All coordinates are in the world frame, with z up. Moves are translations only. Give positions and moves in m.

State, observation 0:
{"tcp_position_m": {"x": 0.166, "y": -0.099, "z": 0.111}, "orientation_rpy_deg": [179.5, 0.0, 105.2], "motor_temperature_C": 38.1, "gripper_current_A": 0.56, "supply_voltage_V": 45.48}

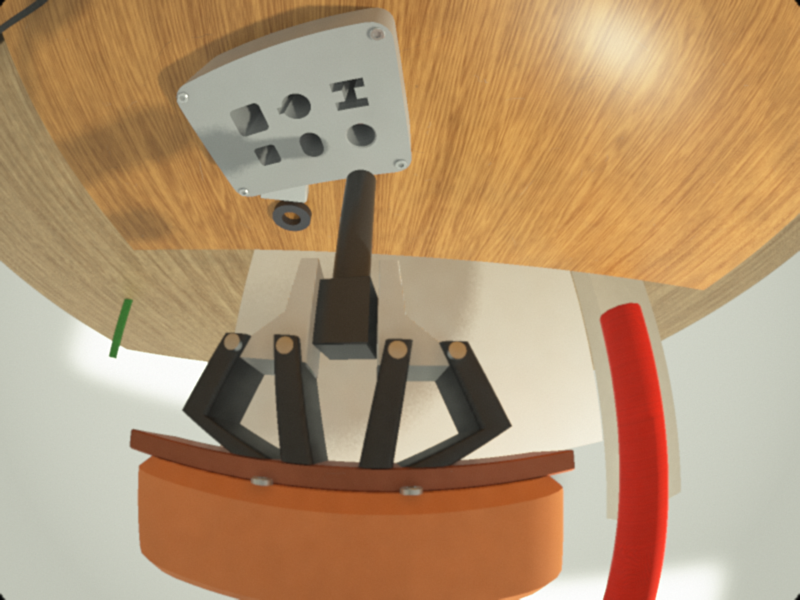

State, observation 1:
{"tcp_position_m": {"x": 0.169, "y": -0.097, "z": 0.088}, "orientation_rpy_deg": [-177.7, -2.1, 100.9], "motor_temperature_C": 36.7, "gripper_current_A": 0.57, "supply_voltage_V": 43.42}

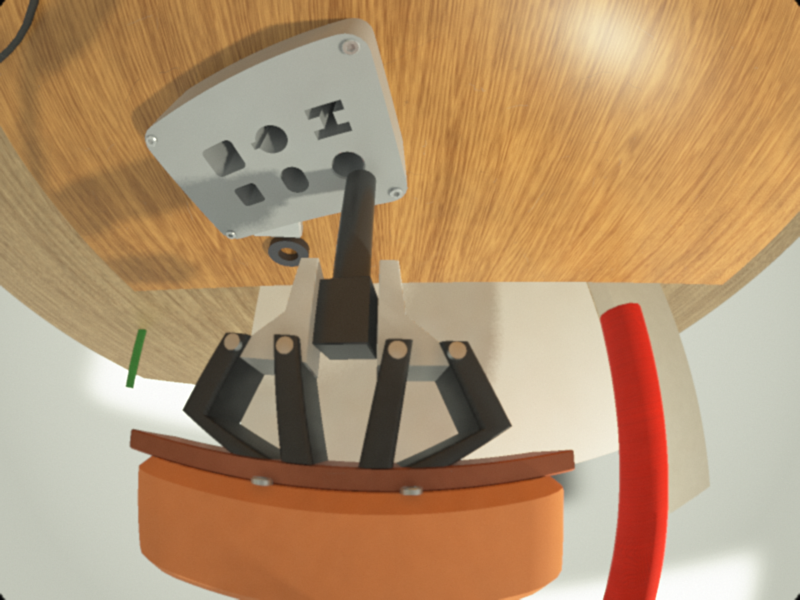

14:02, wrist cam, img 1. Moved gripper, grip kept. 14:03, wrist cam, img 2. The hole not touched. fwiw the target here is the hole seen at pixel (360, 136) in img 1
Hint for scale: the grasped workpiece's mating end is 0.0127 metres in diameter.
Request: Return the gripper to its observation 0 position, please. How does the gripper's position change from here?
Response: {"x": -0.003, "y": -0.002, "z": 0.023}
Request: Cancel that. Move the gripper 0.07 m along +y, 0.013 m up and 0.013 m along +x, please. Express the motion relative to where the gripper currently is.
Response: {"x": 0.013, "y": 0.070, "z": 0.013}
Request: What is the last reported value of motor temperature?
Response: 36.7 C
